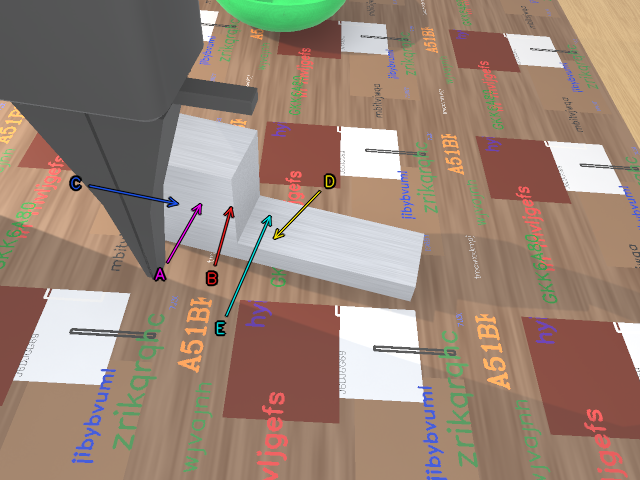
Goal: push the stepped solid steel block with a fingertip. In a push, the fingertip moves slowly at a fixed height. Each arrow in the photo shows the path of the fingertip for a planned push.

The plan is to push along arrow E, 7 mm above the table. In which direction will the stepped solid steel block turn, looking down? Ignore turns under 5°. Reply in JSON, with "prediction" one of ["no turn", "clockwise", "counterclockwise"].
{"prediction": "counterclockwise"}
